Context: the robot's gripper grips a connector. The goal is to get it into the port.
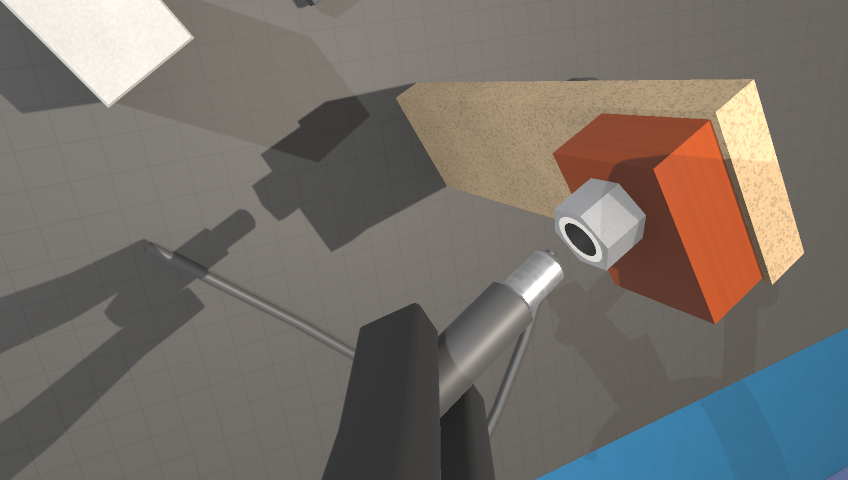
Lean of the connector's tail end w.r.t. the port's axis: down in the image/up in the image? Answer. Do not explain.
Down

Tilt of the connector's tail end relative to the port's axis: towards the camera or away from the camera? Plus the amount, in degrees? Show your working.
If it were straight, the connector would be seen about 69° from end-on
It's seen about 66° from end-on
Its tail end leans 69 - 66 = 3° towards the camera, so its tip points away from the camera
So: Towards, 3 deg
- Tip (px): (552,261)
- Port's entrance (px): (580,239)
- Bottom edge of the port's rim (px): (594,255)
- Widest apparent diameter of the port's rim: 42 px
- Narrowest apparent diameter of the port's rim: 17 px
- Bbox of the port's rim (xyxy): [564, 223, 596, 256]
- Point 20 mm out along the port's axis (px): (517,294)
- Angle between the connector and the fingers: 55 deg
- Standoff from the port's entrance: 8.5 mm
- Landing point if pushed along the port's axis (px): (578,239)
